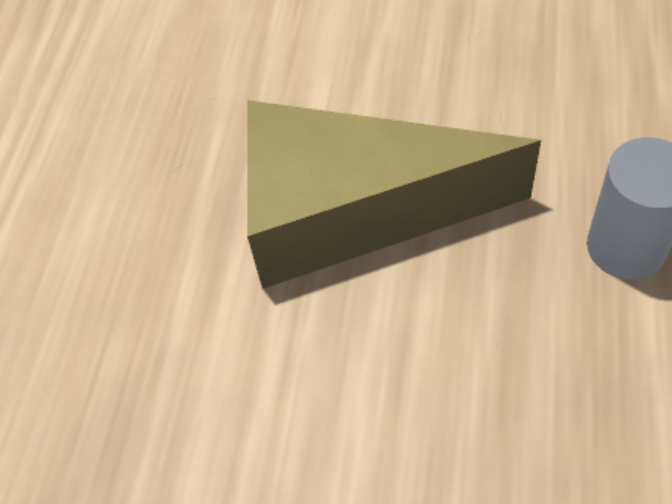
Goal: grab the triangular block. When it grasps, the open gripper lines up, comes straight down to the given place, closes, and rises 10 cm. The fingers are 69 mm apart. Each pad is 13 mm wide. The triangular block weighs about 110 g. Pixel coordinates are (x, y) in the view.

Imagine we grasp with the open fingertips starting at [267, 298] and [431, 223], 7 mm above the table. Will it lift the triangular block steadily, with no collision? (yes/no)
no
